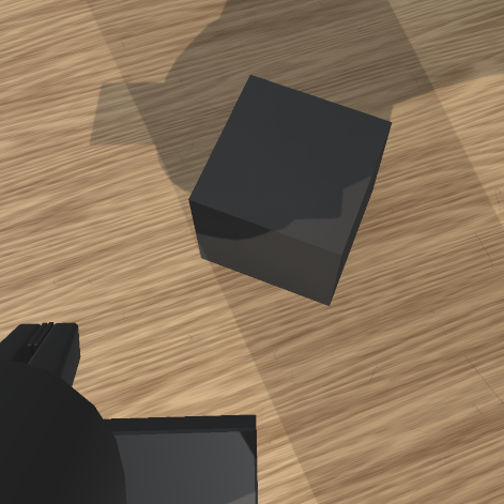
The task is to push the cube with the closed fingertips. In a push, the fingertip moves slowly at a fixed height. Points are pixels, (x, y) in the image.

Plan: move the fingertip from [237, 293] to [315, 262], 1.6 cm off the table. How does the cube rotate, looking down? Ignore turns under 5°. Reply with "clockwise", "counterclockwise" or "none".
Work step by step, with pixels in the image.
In the image, it goes mostly right.
The center of mass is at [291, 194]. Projected to the push's height, it's at [290, 209].
The push's line passes below the center of mass.
Pushing right, below the center of mass, turns it counterclockwise.
Answer: counterclockwise
